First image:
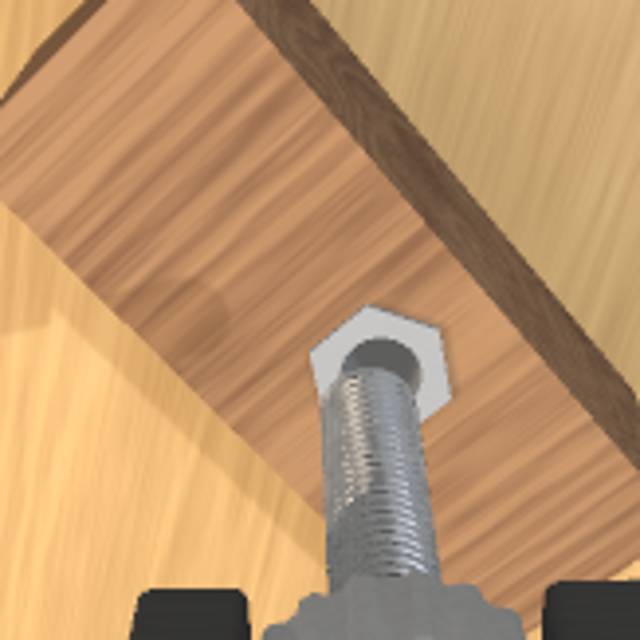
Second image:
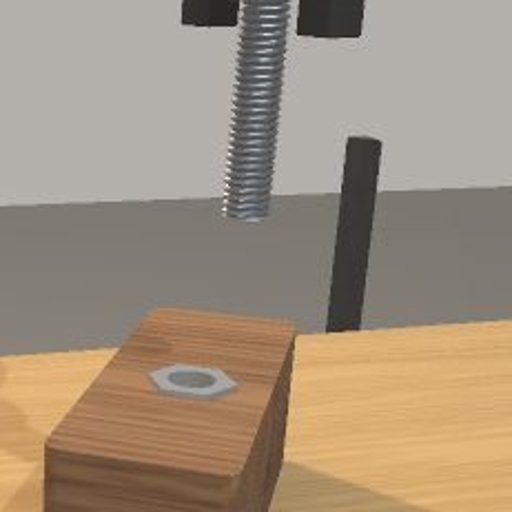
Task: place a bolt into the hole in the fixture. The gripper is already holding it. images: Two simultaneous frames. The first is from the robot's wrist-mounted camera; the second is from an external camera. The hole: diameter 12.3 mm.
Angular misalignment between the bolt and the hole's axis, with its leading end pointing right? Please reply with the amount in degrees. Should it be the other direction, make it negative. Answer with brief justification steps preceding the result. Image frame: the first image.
Leading end at (369, 409)
30 mm back along its center line: (381, 543)
If it were straight, that would be at (367, 538)
The difference has a component of 13.2 px right
At about 9.48 px/mm, that's 13.2 / 9.48 = 1.4 mm
Its tail end leans asin(1.4 / 30) = 3° that way, so its leading end points left
Answer: -3
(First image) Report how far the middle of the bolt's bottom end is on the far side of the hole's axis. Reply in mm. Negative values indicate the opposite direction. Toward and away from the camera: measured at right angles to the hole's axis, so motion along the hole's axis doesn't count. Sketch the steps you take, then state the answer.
The first image: leading end at (369, 409), hole at (380, 376)
The second image: leading end at (245, 216), hole at (191, 379)
Let g be the gap along the axis, d the offset away from the first image's camera, and s the offset to the right in the first image
s ≈ -1.6 mm
In the first image it looks 3.9 mm out along the axis: 0.43 g + 0.9 d + 0.01 s = 3.9
In the second image it looks 40.8 mm out along the axis: 0.94 g - 0.22 d - 0.26 s = 40.8
Solving: g = 39.6 mm, d = -14.5 mm
Answer: -14.5
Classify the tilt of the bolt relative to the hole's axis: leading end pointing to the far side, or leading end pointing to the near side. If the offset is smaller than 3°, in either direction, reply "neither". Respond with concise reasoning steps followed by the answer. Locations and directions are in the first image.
If it were straight, the bolt would be seen about 26° from end-on
It's seen about 28° from end-on
Its tail end leans 28 - 26 = 2° to the far side, so its leading end points to the near side
Answer: neither
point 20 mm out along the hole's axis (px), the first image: (381, 439)
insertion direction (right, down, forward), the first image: [0.00, -0.58, 0.82]
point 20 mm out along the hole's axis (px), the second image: (197, 302)
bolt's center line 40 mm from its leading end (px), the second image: (261, 50)
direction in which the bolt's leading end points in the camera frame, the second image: [-0.02, 0.93, 0.36]
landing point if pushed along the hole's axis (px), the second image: (232, 368)
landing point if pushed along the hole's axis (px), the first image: (370, 283)
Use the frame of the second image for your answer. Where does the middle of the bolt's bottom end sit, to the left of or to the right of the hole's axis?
right
